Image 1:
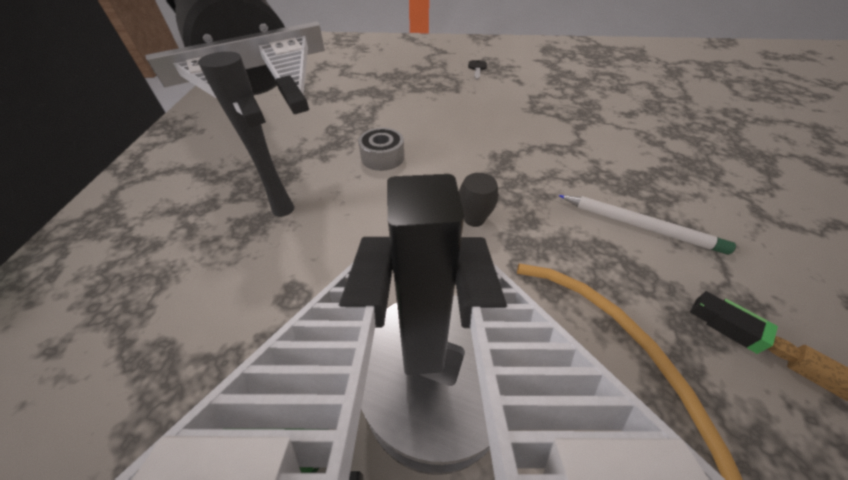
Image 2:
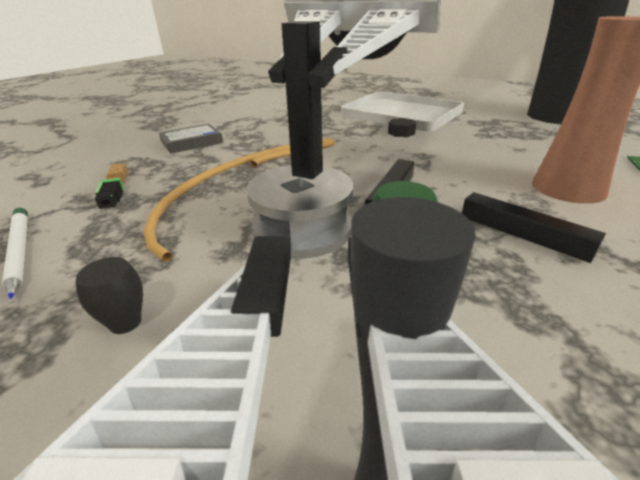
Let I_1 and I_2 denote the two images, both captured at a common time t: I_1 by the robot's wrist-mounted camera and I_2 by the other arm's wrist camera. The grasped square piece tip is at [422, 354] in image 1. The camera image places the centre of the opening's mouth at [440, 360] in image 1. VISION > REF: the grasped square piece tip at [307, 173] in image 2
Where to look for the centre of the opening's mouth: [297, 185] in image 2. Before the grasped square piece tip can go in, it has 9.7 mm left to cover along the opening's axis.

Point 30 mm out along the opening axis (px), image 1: [444, 327]
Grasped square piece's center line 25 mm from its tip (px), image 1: [422, 324]
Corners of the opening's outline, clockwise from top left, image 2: [278, 184], [300, 177], [316, 185], [294, 194]
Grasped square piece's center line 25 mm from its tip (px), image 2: [305, 134]
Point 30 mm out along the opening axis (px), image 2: [294, 140]
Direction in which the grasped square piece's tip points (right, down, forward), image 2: [0.02, 0.83, 0.56]
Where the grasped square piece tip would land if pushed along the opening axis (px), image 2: [308, 186]
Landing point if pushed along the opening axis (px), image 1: [422, 363]
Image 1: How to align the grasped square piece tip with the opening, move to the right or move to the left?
Right
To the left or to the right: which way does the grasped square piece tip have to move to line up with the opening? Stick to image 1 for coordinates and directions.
Right
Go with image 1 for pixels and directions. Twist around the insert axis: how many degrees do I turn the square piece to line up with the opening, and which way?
25°, clockwise
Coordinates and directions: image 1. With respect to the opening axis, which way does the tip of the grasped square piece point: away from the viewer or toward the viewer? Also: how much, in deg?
0°
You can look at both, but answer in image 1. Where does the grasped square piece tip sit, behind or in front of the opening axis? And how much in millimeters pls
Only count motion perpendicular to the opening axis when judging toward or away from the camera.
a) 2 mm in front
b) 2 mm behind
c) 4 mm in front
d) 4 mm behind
a
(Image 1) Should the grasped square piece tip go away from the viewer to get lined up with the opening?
Yes
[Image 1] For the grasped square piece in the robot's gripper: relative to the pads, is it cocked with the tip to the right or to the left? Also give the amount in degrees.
0°
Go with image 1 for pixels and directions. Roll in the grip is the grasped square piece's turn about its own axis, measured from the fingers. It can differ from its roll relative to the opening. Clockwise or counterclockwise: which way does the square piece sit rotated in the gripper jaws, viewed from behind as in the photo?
Counterclockwise
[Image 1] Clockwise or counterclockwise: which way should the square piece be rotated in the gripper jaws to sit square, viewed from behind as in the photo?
Clockwise
